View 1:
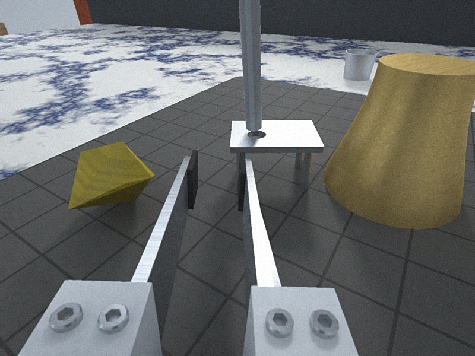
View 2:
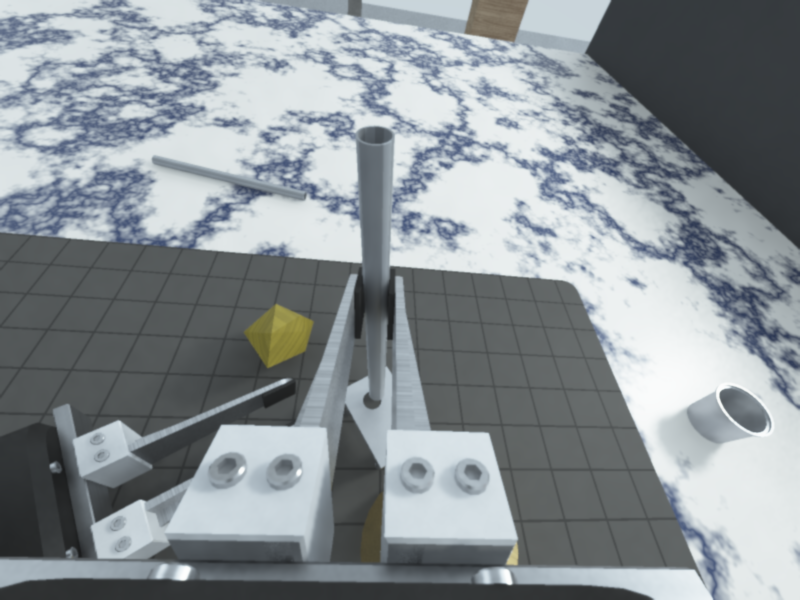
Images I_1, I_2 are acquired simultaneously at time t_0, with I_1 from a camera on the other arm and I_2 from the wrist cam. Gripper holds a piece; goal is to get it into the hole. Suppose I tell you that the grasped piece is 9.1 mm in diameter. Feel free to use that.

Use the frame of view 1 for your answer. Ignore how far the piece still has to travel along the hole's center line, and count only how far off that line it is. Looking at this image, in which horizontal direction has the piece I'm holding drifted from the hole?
To the left.
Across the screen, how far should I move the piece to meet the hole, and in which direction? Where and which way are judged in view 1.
2 mm to the right
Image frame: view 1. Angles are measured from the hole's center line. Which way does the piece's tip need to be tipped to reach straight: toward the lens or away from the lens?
Toward the lens, by 5.0°.
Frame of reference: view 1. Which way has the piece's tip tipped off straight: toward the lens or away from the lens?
Away from the lens, by 5.0°.
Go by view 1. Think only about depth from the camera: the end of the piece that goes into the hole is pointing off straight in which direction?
Away from the camera
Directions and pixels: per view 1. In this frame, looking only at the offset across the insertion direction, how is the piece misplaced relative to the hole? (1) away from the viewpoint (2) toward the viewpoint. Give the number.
1
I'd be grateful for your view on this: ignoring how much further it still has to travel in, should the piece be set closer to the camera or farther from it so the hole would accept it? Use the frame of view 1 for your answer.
closer
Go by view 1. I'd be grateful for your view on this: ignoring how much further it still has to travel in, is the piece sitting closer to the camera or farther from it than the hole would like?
farther
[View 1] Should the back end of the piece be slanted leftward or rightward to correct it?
It should be slanted rightward.
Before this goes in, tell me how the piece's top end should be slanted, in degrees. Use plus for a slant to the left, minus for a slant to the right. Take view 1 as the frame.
-2.6°
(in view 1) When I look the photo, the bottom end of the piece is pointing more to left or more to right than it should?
right
